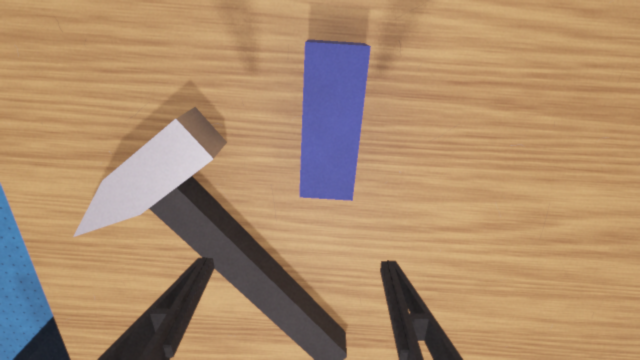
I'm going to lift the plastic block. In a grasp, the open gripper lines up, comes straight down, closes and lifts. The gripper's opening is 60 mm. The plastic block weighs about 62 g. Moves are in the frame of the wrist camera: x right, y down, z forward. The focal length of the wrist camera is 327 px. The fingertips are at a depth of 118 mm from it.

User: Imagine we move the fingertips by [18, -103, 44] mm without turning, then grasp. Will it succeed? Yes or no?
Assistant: No

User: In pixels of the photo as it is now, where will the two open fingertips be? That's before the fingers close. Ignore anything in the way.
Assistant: [279, 32] and [401, 33]

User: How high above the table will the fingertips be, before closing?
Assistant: 13 mm
